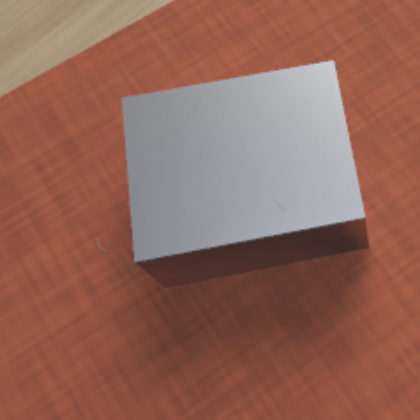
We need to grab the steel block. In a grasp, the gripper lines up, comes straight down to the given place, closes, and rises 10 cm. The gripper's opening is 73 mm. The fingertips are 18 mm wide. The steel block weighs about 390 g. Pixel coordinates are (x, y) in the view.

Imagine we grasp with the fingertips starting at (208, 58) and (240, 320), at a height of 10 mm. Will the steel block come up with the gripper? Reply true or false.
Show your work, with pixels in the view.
Way in: clear.
The fingers overlap it by 12 mm from their tips.
Width at the pads: 42 mm
Once gripped, the pads press on it head-on.
Weight: about 390 g
Center of mass: (249, 174), 7 mm horizontally from the middle of where it's gripped
The pads can hold that.
Answer: true
